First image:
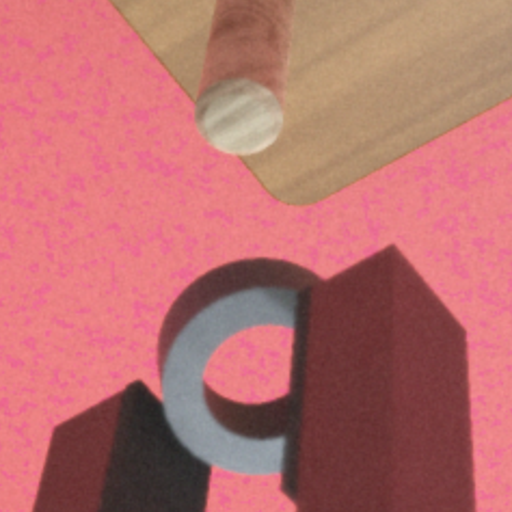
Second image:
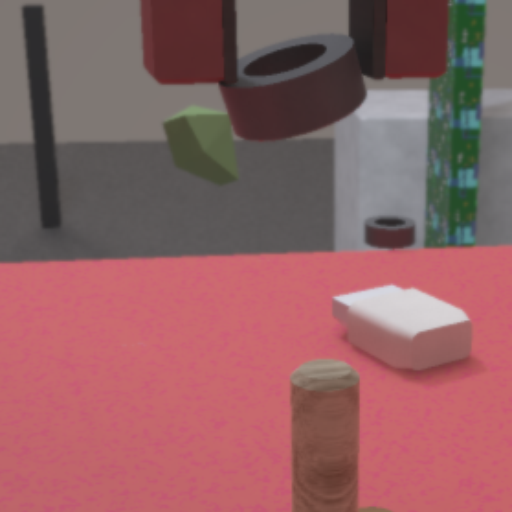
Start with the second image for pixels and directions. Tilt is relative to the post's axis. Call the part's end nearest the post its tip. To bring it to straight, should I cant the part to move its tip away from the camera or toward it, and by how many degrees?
Tip toward the camera, 9°
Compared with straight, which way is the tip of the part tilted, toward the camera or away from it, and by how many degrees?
Away from the camera, 9°
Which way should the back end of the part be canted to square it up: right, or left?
It should be canted right.
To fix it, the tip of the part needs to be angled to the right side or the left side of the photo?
It needs to be angled to the left side.
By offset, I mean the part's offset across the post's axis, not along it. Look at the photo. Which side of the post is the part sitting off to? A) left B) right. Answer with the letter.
A
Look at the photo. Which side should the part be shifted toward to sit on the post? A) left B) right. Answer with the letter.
B
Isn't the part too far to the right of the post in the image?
No
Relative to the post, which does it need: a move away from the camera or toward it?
toward
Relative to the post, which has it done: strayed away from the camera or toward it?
away
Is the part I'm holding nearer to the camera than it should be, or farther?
It's farther than it should be.
